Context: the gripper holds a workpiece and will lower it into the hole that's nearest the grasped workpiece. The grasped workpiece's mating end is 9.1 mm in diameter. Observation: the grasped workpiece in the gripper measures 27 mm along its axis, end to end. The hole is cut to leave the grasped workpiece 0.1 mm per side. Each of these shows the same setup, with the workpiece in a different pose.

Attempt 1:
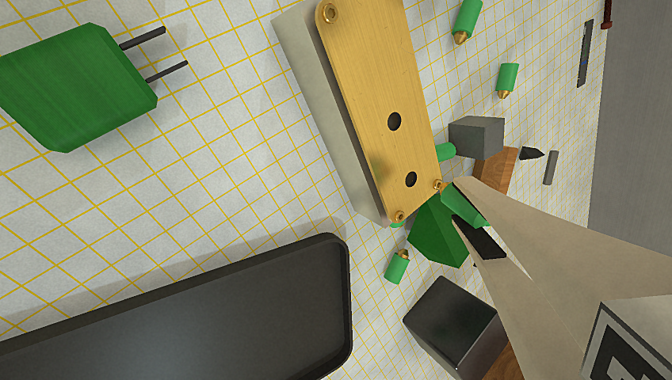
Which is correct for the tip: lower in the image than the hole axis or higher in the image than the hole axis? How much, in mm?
higher, 1.9 mm

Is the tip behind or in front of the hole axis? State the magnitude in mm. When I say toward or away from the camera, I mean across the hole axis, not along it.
behind, 2.0 mm

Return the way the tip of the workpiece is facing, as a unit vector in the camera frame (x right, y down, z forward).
[-0.42, -0.51, 0.74]

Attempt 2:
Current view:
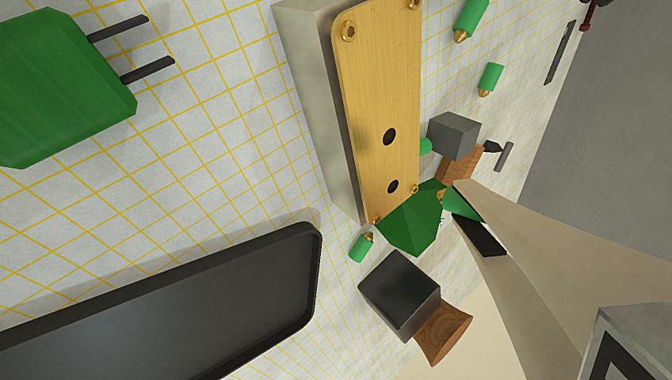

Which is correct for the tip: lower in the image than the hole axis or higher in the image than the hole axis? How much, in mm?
higher, 9.7 mm

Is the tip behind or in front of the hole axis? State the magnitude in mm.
in front, 3.0 mm

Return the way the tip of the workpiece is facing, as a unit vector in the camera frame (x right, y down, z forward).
[-0.60, -0.24, 0.76]

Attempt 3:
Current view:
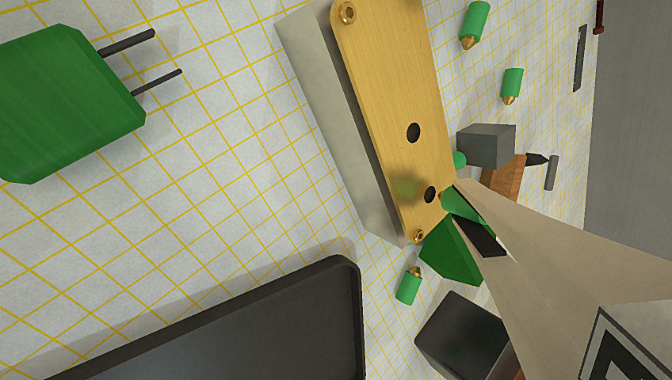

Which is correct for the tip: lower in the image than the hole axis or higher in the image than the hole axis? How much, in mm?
higher, 1.3 mm

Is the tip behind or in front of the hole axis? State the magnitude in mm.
behind, 5.2 mm

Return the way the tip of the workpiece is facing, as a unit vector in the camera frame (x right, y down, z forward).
[-0.46, -0.22, 0.86]

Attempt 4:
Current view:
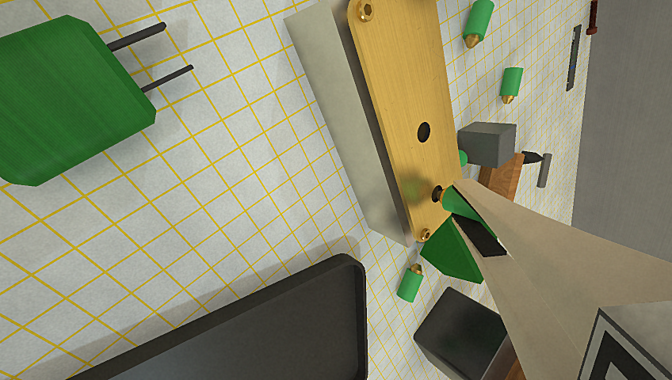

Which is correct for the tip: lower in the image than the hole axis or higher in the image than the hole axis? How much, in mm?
0.0 mm

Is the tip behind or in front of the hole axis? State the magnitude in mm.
0.0 mm

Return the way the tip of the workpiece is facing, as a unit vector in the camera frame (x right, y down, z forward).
[-0.60, -0.24, 0.76]

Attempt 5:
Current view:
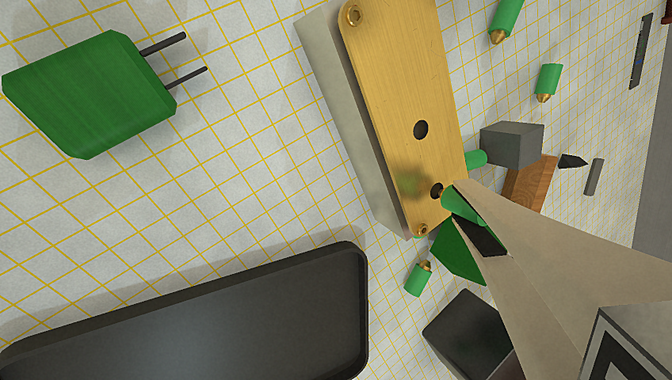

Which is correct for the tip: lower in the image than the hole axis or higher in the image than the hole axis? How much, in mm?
0.0 mm

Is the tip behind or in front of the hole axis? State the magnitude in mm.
0.0 mm

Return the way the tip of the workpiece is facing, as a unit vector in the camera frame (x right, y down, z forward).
[-0.45, -0.30, 0.84]
